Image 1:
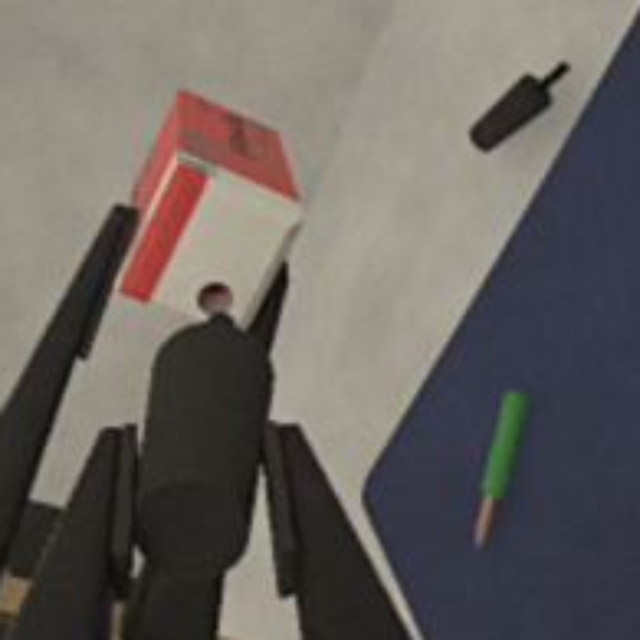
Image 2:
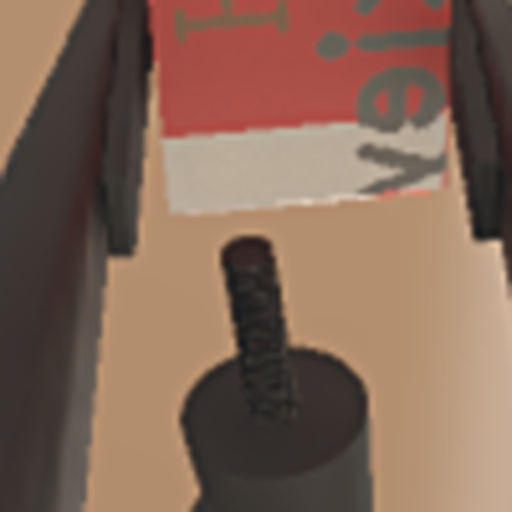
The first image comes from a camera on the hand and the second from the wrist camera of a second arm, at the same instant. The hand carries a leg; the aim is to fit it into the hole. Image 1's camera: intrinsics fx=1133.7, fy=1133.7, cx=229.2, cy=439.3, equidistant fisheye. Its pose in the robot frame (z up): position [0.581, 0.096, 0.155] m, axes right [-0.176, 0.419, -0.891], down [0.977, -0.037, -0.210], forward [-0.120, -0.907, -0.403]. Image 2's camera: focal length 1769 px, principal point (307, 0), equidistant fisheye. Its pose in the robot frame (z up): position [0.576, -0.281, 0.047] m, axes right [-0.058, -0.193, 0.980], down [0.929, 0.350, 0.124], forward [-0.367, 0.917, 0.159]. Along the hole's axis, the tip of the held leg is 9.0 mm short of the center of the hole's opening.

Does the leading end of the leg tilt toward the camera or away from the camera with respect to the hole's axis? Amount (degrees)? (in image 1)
away, 0.7 degrees
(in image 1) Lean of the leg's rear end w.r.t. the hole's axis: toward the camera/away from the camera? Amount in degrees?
toward, 0.7 degrees
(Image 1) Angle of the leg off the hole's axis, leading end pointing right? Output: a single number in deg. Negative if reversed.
4.9
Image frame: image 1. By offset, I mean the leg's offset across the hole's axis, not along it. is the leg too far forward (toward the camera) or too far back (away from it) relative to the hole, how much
too far back, 2 mm
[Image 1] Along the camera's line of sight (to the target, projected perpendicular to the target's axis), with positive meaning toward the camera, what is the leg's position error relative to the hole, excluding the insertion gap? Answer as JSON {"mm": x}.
{"mm": -2}
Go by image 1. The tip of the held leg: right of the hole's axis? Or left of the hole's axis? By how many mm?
right, 1 mm
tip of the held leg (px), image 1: (220, 324)
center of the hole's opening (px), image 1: (215, 299)
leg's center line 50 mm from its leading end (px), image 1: (201, 453)
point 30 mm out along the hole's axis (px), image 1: (219, 364)
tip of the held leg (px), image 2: (246, 250)
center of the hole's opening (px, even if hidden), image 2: (256, 176)
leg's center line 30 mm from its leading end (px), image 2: (280, 447)
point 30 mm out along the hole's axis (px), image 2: (267, 382)
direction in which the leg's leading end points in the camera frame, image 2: [-0.11, -0.85, -0.52]
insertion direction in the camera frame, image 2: [-0.03, -0.84, -0.54]
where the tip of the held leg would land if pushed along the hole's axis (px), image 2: (242, 184)
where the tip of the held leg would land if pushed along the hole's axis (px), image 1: (219, 306)
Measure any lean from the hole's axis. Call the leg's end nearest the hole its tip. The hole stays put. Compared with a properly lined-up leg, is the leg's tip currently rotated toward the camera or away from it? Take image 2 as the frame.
The tip is rotated 1.6° away from the camera.
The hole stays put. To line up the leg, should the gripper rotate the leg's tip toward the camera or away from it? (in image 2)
Rotate the tip 1.6° toward the camera.
